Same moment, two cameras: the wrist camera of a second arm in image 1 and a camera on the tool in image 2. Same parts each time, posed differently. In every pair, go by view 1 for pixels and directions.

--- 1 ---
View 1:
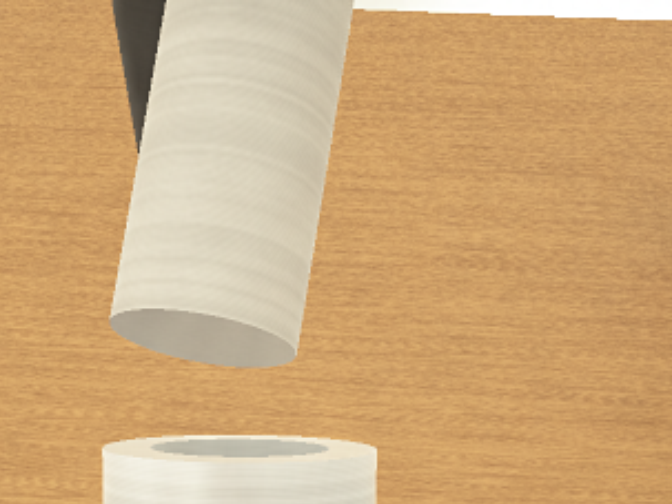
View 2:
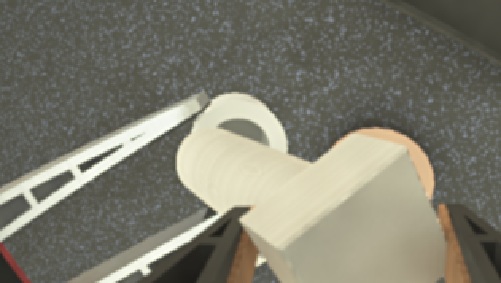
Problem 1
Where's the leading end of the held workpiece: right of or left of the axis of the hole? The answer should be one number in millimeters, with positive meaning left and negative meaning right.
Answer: 4.3
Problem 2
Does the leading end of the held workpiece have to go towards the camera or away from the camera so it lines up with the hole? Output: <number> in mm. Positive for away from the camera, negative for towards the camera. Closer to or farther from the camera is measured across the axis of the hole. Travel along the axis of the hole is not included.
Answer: 8.3
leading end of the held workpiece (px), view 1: (203, 340)

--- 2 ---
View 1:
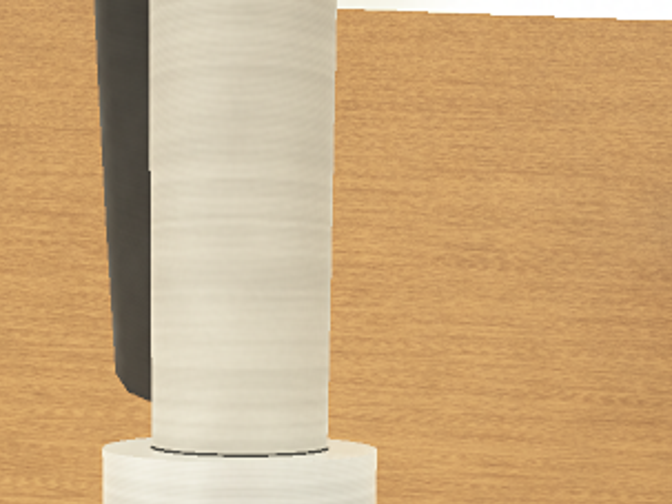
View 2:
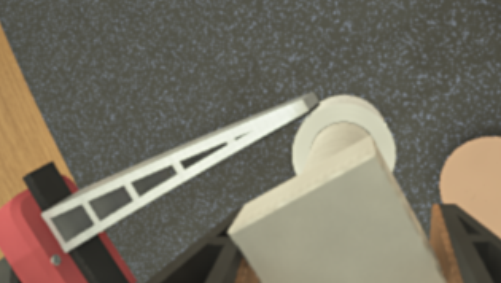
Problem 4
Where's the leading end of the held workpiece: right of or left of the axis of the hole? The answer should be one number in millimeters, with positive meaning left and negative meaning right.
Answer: 0.0
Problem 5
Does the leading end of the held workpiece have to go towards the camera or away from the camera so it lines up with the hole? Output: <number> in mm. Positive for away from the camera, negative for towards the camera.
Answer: 0.0
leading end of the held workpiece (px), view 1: (239, 444)

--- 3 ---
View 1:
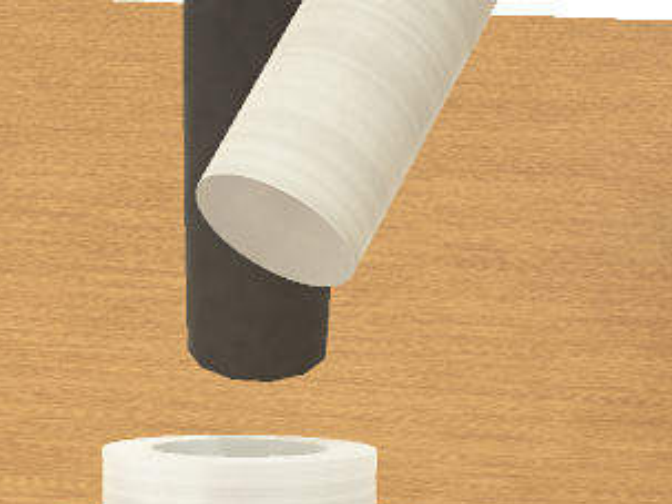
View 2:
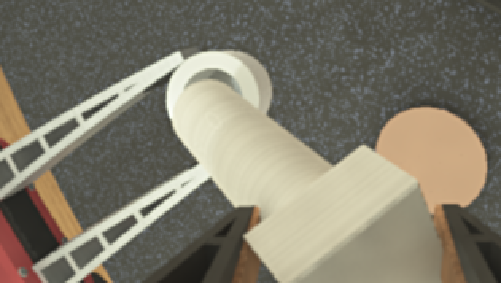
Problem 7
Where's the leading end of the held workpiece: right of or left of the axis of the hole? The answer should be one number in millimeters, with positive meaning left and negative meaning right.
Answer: -3.9
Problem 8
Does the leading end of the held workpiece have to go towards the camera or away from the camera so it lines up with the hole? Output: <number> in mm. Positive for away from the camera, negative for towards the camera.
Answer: -2.8
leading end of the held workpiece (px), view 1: (274, 233)

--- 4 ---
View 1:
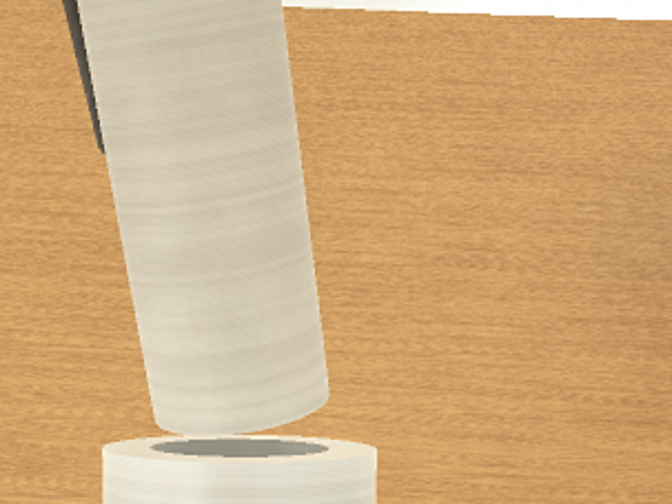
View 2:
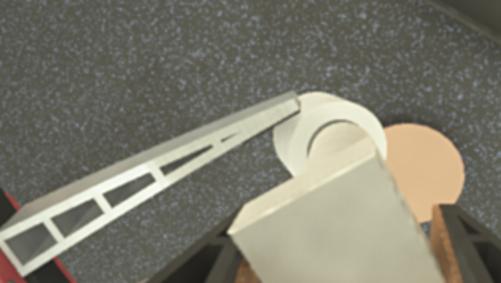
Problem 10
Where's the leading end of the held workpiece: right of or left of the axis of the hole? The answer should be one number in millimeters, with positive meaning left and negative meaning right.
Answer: -0.2
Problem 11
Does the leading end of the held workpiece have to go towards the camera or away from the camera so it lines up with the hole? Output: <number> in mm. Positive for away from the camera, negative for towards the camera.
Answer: -0.1
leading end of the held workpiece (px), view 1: (241, 404)

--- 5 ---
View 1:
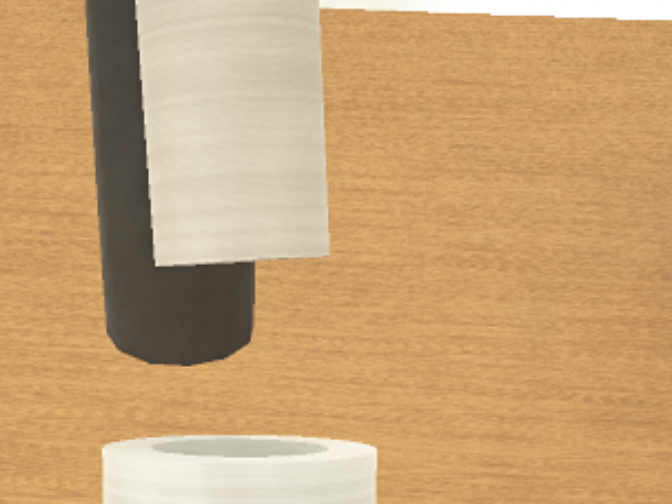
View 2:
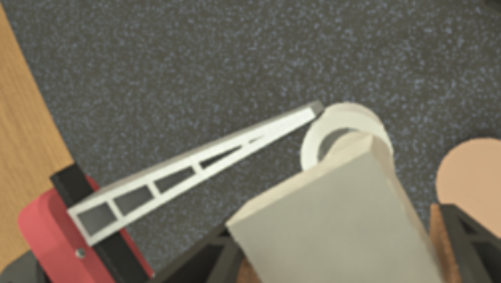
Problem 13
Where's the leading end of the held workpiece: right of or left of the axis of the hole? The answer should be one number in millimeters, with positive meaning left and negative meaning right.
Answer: -0.2
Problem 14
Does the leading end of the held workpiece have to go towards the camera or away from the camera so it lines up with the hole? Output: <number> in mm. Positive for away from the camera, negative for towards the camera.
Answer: -4.8
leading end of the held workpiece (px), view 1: (242, 261)

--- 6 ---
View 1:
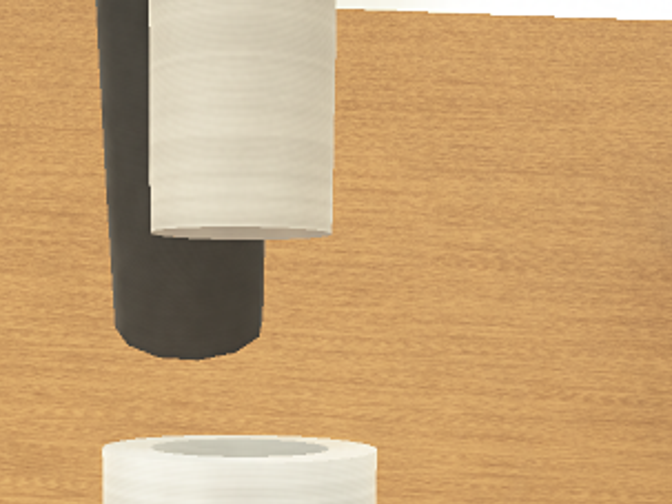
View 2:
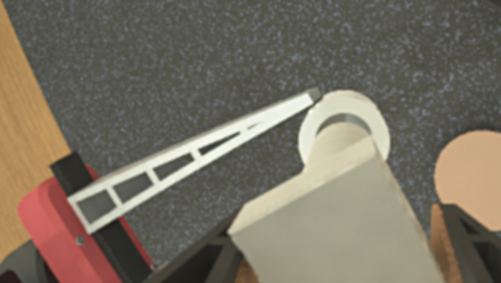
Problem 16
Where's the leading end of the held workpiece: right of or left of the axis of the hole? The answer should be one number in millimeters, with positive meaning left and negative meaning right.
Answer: 0.0
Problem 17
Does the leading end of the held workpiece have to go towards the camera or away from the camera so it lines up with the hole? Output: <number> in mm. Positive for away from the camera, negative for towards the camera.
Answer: 0.0
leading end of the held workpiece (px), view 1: (241, 233)
